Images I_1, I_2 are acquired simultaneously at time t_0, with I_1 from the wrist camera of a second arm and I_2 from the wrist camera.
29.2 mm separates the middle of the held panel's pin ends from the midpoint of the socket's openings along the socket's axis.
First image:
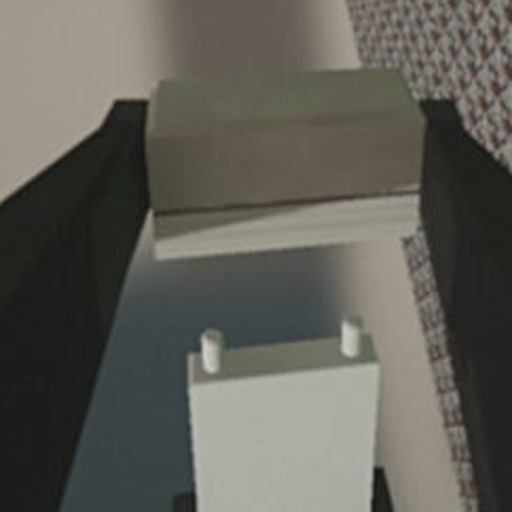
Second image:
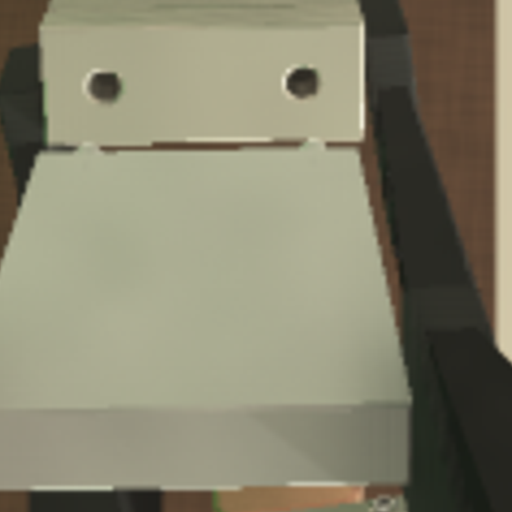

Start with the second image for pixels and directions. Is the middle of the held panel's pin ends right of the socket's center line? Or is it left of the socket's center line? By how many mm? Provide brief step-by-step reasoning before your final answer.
Tip at [200, 155], socket at [203, 85]
Gap along the axis ≈ 29.2 mm
Pushed straight in, it lands at [204, 87]
Its miss has a component of 0.9 px right
Scale that way ≈ 6.6 px/mm
Offset = 0.9 / 6.6 = 0.1 mm
Answer: 0.1 mm right
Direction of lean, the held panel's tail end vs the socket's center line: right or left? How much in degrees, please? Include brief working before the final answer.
Tip at [200, 155]
50 mm back along its center line: [190, 325]
If it were straight, that would be at [191, 325]
The difference has a component of 0.6 px left
At about 9.68 px/mm, that's 0.6 / 9.68 = 0.1 mm
Its tail end leans asin(0.1 / 50) = 0° that way
Answer: 0°
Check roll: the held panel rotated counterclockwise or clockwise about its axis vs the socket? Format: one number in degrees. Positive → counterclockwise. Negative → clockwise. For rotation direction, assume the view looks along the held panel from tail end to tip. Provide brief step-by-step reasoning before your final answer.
Across its tip, its midline runs from [73, 157] to [327, 152]
Matched to the socket, that would run from [73, 157] to [327, 152]
So it's rolled about 0°
Answer: 0
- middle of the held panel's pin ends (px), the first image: [283, 327]
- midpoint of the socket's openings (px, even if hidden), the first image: [283, 216]
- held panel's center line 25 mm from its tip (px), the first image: [283, 410]
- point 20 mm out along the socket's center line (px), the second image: [200, 130]
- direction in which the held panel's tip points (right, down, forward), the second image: [0.00, -0.33, 0.94]
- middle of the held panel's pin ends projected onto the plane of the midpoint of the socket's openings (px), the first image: [283, 217]
